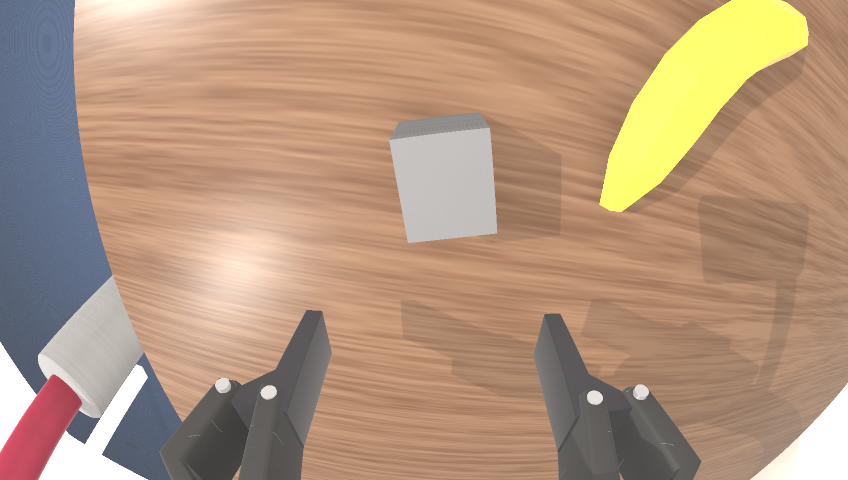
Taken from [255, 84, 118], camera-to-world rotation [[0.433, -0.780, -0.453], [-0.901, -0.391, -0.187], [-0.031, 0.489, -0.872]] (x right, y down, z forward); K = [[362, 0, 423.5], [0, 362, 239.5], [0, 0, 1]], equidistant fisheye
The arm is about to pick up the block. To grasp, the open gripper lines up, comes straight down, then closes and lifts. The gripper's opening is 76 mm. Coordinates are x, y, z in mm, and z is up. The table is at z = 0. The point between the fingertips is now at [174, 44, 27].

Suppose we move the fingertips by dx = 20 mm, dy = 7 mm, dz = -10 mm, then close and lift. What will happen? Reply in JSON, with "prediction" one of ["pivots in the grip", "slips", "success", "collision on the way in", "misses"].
{"prediction": "misses"}
